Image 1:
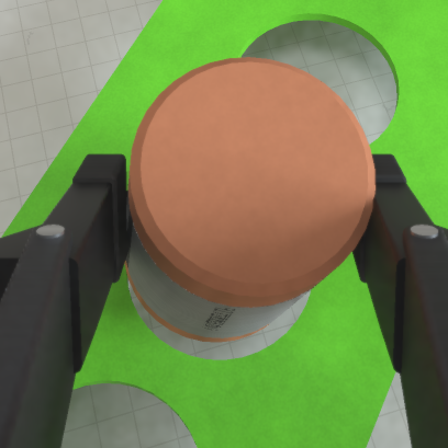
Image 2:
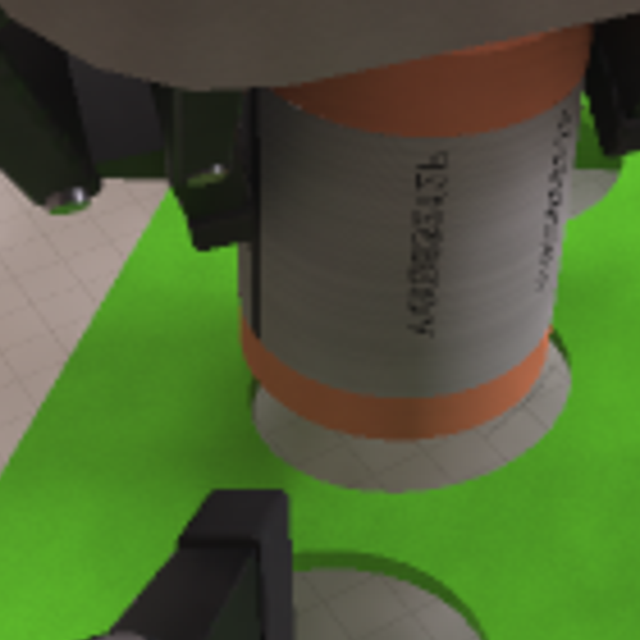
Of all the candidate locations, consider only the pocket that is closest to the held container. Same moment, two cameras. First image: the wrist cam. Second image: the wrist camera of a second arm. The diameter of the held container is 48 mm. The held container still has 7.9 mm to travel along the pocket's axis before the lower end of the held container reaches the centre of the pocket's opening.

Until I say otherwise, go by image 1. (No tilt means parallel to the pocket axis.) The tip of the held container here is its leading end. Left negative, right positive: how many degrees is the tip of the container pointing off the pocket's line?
-6.8°
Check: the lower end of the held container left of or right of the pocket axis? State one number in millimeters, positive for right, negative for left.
-1.5
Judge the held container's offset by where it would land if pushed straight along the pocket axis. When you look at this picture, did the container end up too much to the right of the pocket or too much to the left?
left
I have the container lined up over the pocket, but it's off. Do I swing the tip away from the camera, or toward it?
Toward the camera.
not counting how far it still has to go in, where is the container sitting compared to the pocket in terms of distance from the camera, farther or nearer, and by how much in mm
farther, 1.2 mm
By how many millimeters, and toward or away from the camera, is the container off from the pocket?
1.2 mm away from the camera.
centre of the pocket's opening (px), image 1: (220, 262)
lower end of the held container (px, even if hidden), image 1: (214, 248)
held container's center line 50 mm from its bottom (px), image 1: (240, 197)
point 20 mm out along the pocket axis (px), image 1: (220, 238)
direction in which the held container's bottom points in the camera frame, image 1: [-0.15, 0.43, 0.89]
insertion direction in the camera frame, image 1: [-0.02, 0.52, 0.85]
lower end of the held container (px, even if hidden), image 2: (395, 338)
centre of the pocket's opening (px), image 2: (411, 378)
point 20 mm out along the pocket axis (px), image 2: (399, 279)
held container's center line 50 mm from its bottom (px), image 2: (411, 75)
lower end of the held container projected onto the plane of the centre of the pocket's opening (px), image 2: (400, 376)
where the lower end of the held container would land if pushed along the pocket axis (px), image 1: (214, 257)
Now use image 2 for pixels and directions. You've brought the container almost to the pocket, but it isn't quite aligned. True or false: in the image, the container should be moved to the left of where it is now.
False
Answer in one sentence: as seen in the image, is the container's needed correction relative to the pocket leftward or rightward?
Its needed correction is rightward.
